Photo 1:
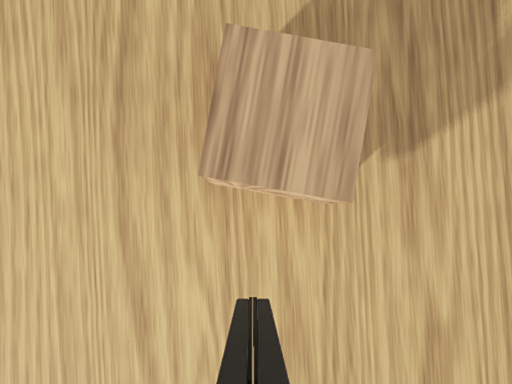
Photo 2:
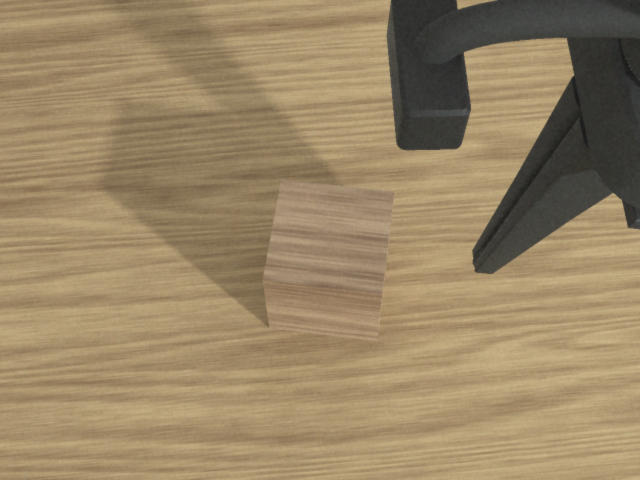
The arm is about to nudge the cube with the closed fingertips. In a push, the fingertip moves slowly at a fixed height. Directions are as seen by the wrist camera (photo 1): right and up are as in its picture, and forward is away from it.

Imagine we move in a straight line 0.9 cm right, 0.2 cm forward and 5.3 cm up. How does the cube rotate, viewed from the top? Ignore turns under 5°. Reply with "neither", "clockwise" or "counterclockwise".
neither

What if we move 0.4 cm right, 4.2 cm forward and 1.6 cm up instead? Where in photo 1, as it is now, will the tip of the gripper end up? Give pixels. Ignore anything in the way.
(260, 247)

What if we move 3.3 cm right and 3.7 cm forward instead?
(321, 282)
